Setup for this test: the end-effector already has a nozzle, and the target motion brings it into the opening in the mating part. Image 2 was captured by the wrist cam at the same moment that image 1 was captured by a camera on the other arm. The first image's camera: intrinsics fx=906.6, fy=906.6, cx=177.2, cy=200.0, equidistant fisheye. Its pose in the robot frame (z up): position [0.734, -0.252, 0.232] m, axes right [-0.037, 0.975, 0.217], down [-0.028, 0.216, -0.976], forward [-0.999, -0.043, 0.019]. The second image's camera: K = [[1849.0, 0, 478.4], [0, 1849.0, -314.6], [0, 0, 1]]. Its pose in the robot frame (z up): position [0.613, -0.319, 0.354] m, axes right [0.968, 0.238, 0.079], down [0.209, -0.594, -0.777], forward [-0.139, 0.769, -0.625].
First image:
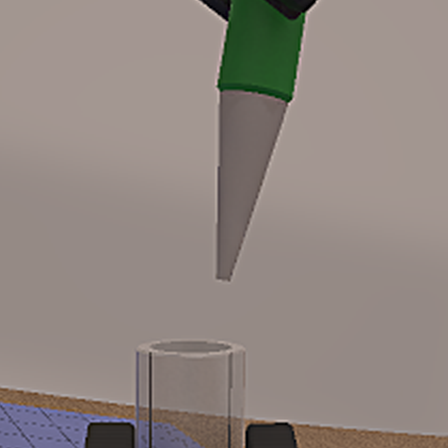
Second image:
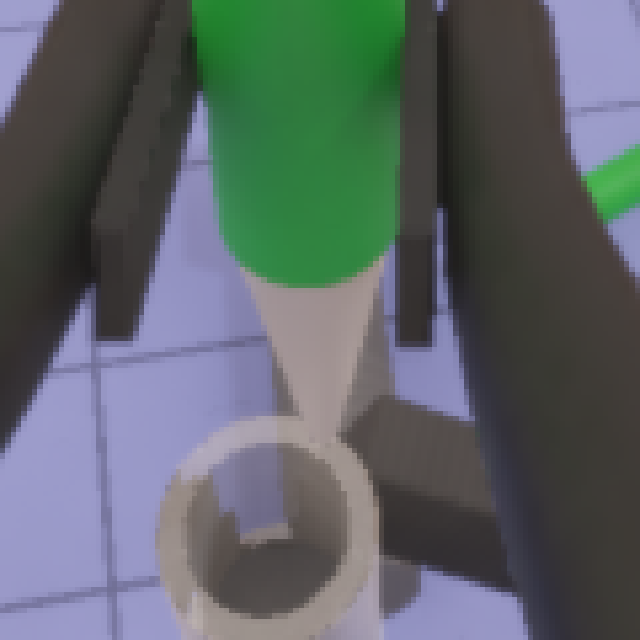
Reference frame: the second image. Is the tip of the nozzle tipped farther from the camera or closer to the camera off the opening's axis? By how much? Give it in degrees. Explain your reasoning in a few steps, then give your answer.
Tip at (322, 430)
30 mm back along its center line: (310, 199)
If it were straight, that would be at (309, 275)
The difference has a component of 77.1 px farther from the camera
At about 15.18 px/mm, that's 77.1 / 15.18 = 5.1 mm
Its tail end leans asin(5.1 / 30) = 10° that way, so its tip points closer to the camera
So: Closer, 10°
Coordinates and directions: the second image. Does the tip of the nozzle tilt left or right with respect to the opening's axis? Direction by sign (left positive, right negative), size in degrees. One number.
1
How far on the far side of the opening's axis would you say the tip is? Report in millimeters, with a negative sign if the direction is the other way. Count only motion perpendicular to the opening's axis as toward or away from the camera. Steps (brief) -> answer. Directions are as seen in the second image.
The second image: tip at (322, 430), opening at (267, 527)
The first image: tip at (222, 280), opening at (190, 346)
Let g be the gap along the axis, d the offset away from the second image's camera, and s the offset to the right in the second image
s ≈ 5.1 mm
In the second image it looks 5.5 mm out along the axis: 0.26 g + 0.96 d - 0.06 s = 5.5
In the first image it looks 10.3 mm out along the axis: 0.99 g + 0.06 d - 0.13 s = 10.3
Solving: g = 10.9 mm, d = 3.1 mm
So: 3.1
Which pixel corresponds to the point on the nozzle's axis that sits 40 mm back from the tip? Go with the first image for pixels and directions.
(265, 29)
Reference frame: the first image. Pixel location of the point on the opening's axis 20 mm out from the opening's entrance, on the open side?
(191, 220)
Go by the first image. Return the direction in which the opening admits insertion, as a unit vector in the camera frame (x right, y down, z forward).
[-0.01, 1.00, -0.02]
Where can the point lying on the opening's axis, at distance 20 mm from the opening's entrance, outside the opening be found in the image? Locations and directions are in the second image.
(252, 446)
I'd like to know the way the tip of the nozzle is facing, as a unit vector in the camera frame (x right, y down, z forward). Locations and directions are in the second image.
[-0.03, 0.76, 0.65]
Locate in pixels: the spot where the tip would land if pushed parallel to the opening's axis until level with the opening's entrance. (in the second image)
(326, 475)
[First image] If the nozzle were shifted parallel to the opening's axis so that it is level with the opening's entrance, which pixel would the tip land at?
(222, 350)
